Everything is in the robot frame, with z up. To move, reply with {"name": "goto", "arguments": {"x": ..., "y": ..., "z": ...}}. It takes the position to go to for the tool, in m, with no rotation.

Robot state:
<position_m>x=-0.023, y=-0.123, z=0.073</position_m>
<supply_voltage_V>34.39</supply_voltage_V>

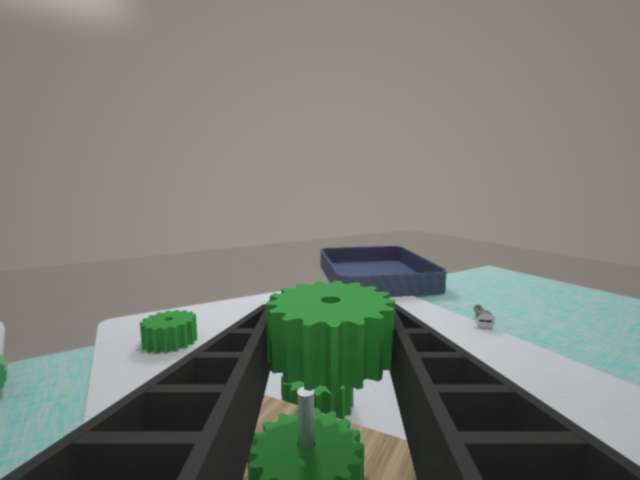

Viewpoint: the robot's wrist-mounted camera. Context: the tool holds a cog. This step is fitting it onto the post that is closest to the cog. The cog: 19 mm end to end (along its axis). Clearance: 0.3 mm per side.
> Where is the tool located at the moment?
x=-0.023, y=-0.123, z=0.073
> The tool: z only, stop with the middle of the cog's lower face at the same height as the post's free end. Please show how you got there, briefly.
Now at x=-0.023, y=-0.123, z=0.073
Move by x=0.000, y=0.000, z=-0.015
x: -0.023 + 0.000 = -0.023
y: -0.123 + 0.000 = -0.123
z: 0.073 - 0.015 = 0.058
=> {"name": "goto", "arguments": {"x": -0.023, "y": -0.123, "z": 0.058}}
